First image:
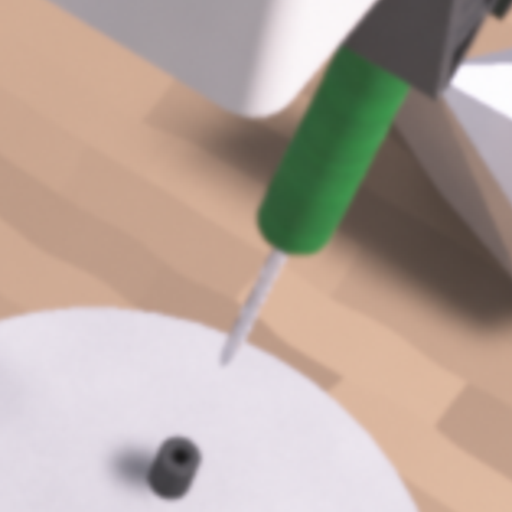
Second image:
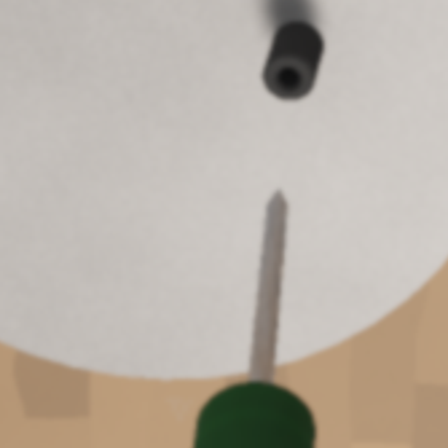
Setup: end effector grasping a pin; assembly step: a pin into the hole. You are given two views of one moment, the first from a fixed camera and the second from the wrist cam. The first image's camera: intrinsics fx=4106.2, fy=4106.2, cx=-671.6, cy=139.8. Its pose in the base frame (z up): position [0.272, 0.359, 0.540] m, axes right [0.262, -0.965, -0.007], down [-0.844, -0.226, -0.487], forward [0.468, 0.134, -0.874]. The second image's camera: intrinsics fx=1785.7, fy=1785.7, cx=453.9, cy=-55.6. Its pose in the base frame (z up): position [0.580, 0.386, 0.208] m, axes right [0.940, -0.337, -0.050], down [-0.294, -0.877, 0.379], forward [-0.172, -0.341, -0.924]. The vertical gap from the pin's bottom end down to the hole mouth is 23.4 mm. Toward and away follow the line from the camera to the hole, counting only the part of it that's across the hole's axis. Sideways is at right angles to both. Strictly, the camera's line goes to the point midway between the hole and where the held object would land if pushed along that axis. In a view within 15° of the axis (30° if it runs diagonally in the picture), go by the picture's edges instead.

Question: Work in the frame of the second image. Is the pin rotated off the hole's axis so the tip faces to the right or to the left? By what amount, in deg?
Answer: left, 5°
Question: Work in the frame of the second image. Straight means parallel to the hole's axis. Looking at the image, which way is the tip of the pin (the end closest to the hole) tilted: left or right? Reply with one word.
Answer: left
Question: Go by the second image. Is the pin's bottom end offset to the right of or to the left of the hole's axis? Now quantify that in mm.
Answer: right, 2.3 mm
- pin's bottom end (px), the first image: (221, 367)
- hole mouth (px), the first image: (180, 454)
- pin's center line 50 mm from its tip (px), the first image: (324, 162)
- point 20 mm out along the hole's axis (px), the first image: (206, 390)
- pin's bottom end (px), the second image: (279, 189)
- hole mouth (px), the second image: (288, 78)
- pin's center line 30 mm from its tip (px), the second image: (260, 383)
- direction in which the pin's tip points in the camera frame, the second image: [-0.04, -0.40, 0.92]
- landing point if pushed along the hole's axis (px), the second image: (309, 81)
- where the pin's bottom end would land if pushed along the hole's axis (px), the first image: (190, 442)
